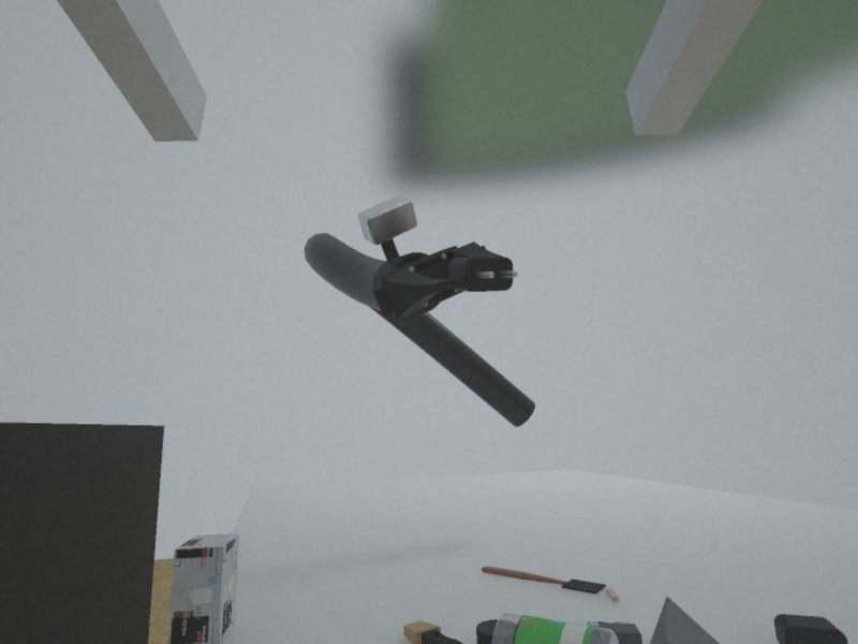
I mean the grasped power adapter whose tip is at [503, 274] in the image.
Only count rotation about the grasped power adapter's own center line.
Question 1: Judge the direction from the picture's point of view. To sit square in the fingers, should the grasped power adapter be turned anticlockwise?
Yes
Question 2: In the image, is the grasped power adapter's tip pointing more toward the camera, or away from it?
Toward
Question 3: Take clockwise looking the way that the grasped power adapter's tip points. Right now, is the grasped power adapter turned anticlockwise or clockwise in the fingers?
Anticlockwise
